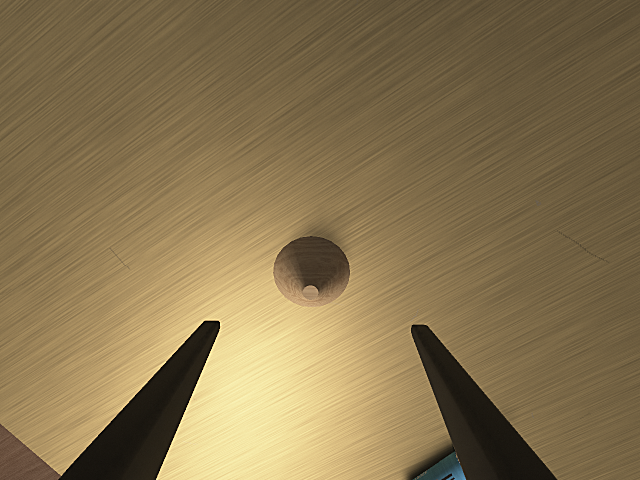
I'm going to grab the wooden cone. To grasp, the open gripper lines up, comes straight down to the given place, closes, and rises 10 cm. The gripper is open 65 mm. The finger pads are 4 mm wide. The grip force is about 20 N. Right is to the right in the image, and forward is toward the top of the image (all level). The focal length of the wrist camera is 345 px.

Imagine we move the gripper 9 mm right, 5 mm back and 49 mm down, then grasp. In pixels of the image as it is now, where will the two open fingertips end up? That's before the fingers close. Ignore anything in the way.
(269, 279) and (403, 281)

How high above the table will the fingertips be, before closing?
25 mm

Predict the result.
The fingers miss it, and close on air.

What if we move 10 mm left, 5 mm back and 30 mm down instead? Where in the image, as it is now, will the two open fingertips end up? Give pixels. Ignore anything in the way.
(217, 296) and (369, 299)

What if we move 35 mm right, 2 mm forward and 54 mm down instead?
(322, 261) and (455, 263)
